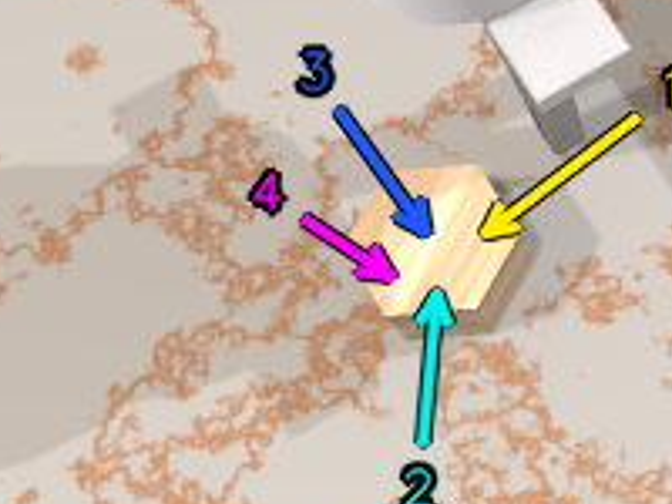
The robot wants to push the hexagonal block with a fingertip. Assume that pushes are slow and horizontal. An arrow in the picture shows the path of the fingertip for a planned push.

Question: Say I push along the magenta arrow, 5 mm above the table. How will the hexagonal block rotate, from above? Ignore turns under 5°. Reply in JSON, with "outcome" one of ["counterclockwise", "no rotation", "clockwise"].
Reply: {"outcome": "counterclockwise"}

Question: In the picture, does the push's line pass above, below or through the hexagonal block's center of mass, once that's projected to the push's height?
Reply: Below it

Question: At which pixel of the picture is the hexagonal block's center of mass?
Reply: [441, 252]

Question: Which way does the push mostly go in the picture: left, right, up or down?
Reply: right

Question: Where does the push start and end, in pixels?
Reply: From [306, 220] to [389, 275]
